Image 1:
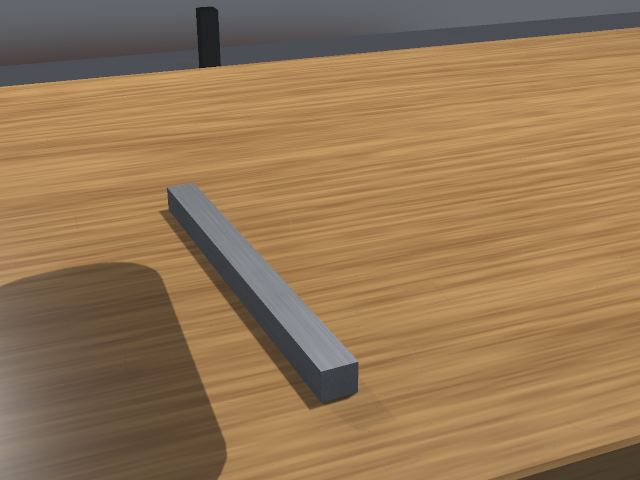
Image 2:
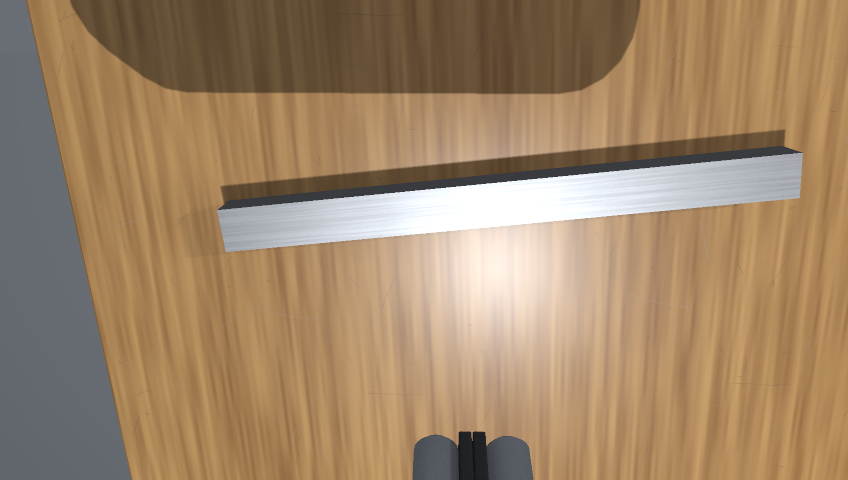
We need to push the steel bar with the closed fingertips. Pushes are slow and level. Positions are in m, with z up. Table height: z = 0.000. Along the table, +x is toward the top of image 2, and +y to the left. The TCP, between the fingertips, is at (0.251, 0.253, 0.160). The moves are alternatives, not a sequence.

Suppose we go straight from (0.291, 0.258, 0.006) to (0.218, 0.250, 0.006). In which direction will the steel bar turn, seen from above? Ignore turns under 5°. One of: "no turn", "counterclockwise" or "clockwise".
counterclockwise

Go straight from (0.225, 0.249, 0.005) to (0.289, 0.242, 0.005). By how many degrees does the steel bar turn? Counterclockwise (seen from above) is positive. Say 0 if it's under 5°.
-22

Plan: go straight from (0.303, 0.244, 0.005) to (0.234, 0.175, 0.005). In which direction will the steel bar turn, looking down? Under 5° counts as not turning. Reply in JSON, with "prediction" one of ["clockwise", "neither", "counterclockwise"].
{"prediction": "clockwise"}

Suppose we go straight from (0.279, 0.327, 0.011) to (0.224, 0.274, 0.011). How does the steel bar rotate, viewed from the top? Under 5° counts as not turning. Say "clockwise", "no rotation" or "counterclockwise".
counterclockwise

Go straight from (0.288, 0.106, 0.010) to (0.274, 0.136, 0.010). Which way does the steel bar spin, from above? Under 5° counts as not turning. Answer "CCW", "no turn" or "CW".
no turn

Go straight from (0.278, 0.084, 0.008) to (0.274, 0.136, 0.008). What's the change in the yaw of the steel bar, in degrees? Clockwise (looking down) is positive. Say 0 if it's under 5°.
0

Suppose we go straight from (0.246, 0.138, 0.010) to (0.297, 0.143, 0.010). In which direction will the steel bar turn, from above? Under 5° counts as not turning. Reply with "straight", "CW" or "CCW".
CCW

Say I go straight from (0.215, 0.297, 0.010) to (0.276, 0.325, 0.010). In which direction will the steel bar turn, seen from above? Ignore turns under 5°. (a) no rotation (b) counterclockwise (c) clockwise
c

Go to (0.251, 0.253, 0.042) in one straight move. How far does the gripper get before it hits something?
All the way

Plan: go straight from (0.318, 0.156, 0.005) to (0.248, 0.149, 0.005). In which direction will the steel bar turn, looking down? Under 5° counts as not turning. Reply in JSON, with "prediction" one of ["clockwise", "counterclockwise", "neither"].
{"prediction": "clockwise"}

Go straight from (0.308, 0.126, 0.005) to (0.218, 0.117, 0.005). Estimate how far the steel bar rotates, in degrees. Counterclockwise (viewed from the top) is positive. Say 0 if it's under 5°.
-27

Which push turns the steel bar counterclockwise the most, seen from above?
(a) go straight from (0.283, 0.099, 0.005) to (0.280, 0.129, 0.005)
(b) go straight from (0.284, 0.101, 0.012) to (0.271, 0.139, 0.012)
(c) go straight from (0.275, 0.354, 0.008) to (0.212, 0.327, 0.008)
(c)

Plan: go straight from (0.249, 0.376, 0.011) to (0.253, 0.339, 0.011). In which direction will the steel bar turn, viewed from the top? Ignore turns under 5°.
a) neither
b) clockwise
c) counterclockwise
a

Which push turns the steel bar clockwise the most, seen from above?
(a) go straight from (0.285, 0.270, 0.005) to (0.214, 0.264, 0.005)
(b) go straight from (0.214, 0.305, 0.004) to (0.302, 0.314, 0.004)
(b)
